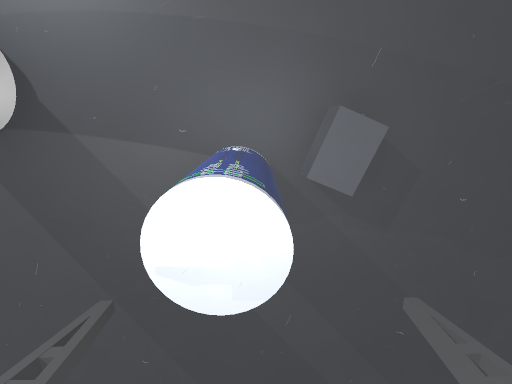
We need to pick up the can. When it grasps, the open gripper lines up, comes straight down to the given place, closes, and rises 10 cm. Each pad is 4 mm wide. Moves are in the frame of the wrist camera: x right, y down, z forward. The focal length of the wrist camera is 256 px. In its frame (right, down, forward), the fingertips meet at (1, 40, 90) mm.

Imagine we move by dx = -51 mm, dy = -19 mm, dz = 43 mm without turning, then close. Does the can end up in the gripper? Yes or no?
No

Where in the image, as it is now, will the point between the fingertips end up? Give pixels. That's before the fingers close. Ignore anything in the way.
(160, 231)

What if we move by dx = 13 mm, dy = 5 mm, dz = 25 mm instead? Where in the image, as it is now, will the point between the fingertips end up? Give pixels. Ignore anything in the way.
(287, 289)

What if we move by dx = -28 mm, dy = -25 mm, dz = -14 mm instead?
(166, 241)
